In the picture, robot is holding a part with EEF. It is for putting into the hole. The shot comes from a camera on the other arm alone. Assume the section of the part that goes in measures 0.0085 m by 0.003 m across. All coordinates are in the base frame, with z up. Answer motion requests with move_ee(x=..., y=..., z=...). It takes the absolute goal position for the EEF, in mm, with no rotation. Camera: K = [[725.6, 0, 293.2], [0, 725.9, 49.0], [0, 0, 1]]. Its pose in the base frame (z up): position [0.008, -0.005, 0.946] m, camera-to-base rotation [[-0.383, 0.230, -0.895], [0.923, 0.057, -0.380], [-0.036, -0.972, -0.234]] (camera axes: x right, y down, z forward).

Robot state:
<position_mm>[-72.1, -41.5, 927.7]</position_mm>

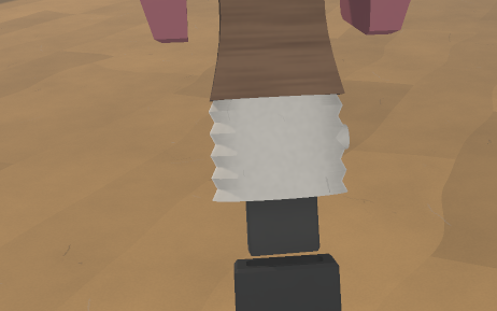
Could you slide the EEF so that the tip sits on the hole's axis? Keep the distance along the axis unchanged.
move_ee(x=-70.9, y=-40.9, z=928.2)
